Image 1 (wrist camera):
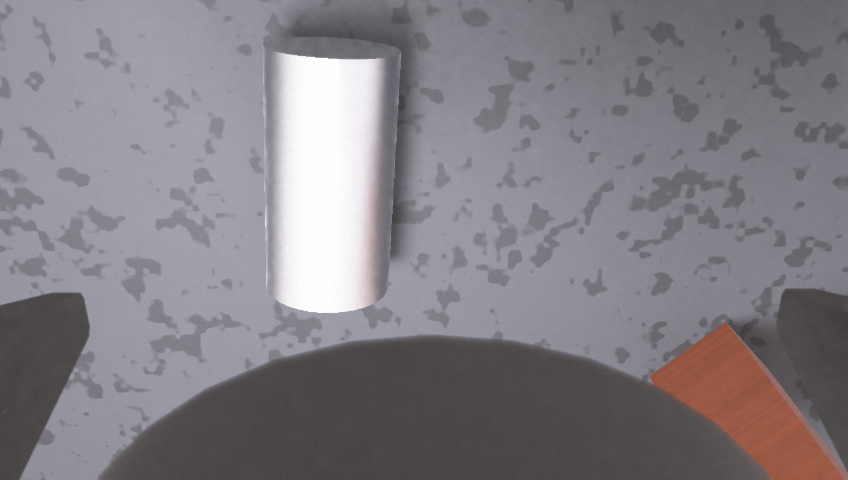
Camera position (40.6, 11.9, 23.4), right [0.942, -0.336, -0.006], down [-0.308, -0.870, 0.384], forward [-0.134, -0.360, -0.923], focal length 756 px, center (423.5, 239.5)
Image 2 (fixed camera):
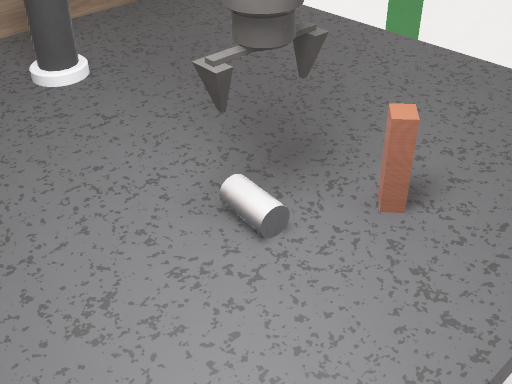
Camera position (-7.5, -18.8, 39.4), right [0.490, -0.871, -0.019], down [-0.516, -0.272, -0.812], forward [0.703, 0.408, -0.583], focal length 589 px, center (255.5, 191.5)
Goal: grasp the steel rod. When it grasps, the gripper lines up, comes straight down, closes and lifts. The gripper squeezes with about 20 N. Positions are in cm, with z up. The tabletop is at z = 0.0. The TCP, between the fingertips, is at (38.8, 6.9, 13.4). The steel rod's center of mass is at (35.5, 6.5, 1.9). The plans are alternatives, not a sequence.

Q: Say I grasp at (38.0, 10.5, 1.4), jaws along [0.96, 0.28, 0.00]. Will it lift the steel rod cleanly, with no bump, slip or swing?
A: No.

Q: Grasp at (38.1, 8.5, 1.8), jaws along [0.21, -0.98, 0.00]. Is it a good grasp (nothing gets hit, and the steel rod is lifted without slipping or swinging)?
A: No

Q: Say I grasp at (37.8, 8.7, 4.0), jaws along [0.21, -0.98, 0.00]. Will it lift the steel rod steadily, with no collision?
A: No.

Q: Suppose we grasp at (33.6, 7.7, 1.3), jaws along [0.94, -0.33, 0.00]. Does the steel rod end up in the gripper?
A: Yes.

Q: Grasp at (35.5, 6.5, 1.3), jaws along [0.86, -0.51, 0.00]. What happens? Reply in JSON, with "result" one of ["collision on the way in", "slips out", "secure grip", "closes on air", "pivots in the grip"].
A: {"result": "secure grip"}

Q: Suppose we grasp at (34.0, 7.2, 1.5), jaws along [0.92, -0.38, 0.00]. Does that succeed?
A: Yes
